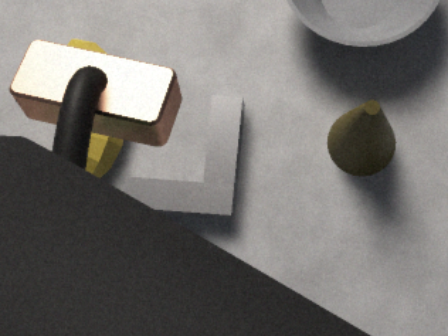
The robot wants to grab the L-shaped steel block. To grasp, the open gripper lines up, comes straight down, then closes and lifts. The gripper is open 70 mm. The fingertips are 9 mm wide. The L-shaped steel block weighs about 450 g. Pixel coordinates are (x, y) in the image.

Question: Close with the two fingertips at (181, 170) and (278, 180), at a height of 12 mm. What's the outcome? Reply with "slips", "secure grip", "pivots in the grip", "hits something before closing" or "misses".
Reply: secure grip
